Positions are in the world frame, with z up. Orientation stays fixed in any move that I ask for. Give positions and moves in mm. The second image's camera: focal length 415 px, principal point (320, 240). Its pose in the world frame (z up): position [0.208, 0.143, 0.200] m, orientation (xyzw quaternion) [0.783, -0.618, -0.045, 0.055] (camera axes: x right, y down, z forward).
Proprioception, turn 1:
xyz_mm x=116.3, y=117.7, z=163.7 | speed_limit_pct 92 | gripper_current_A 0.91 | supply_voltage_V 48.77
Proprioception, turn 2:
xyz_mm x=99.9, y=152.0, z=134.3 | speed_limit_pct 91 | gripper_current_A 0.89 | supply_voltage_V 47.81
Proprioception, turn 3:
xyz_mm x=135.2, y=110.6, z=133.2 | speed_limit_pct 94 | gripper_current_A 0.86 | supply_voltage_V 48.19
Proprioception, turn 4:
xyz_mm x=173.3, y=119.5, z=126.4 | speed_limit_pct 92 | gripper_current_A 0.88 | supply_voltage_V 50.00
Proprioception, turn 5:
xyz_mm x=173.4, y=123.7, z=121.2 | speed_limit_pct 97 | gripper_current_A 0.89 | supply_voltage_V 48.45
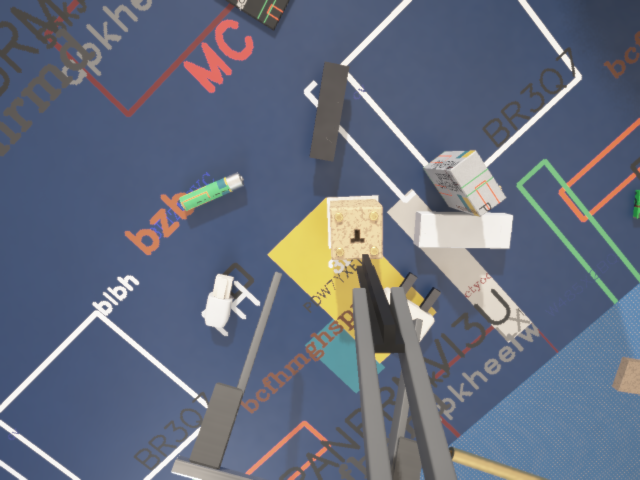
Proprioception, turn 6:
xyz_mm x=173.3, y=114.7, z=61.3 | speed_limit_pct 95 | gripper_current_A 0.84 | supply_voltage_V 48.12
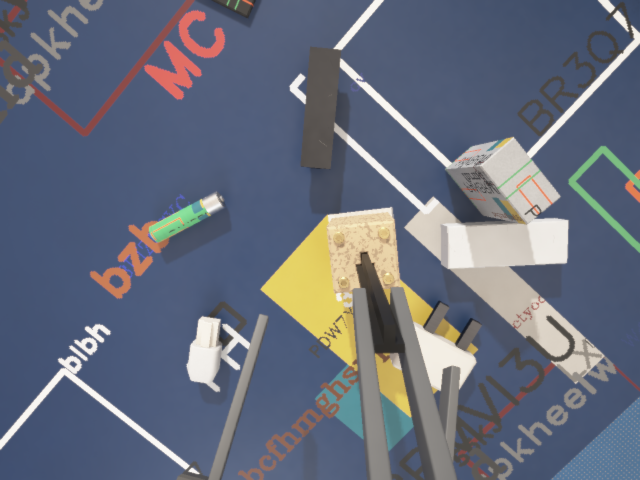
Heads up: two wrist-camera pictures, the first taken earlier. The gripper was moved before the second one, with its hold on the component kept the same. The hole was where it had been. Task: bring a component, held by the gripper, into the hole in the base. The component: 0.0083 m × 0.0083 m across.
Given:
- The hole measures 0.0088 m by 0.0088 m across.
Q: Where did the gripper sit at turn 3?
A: x=135.2, y=110.6, z=133.2
